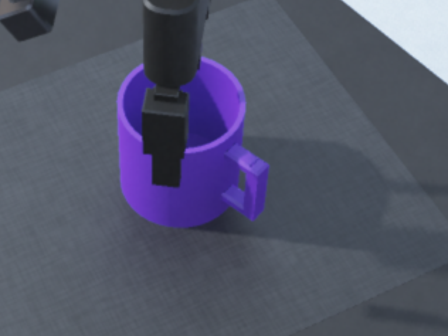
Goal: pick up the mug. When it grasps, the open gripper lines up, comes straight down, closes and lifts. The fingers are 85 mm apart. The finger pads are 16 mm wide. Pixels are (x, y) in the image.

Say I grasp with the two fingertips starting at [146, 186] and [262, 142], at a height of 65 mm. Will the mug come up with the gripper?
Yes.
